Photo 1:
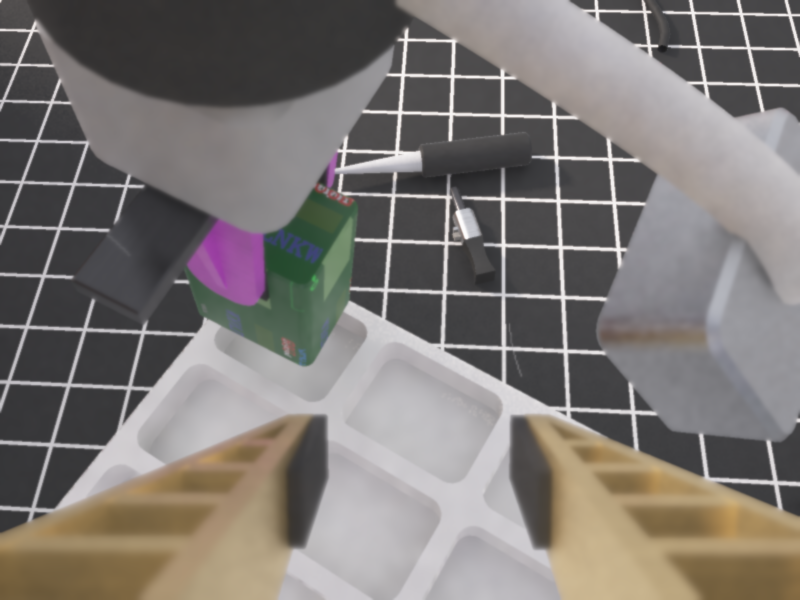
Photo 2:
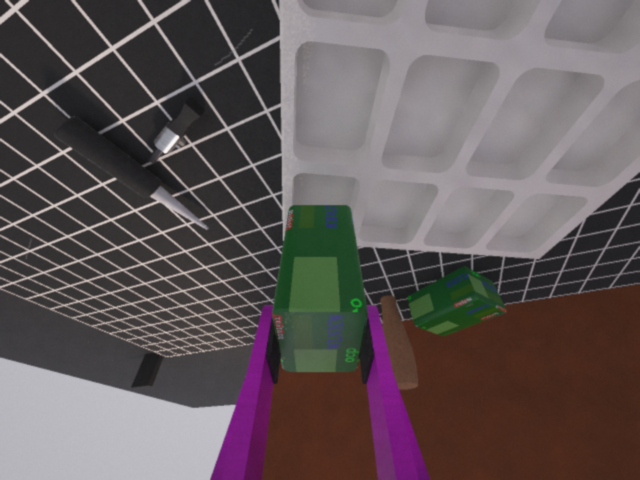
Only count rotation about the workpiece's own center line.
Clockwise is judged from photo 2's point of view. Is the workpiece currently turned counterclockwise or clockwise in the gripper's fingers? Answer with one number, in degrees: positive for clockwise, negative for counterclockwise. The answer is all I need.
0
